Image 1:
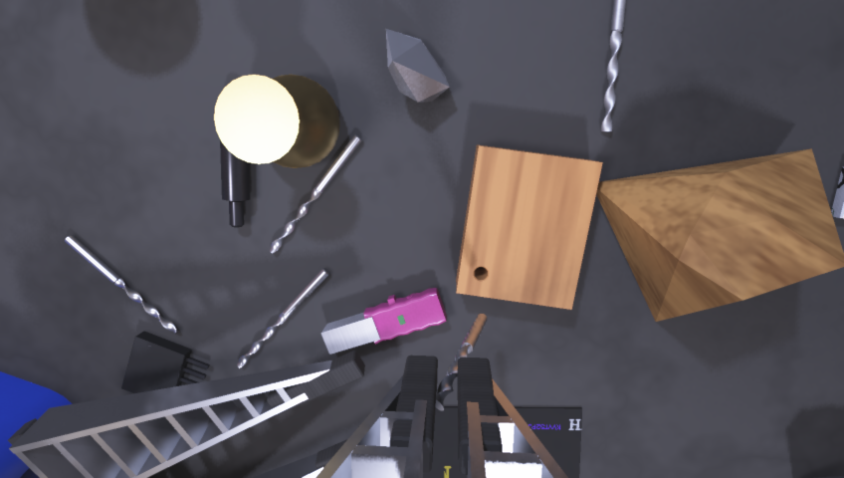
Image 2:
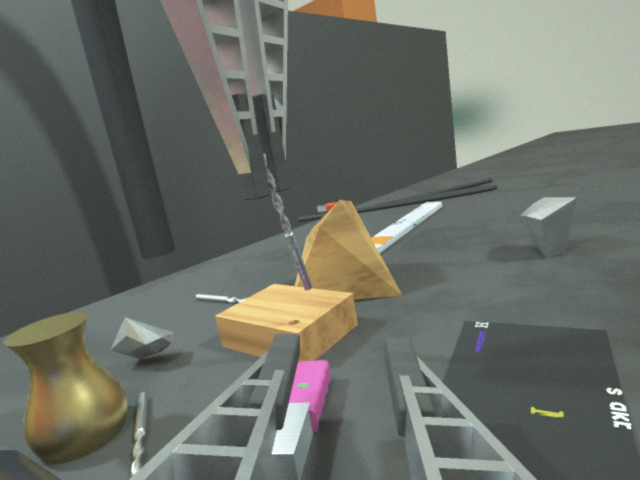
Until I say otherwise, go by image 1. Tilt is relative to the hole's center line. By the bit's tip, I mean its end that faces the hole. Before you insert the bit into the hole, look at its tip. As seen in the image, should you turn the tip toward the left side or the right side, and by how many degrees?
The left side, 13 degrees
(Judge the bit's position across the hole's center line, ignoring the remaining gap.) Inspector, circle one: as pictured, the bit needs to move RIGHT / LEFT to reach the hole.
Right
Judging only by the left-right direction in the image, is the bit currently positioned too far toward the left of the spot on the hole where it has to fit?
Yes
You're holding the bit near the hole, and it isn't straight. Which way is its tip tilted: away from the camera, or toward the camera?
away
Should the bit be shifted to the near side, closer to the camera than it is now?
Yes
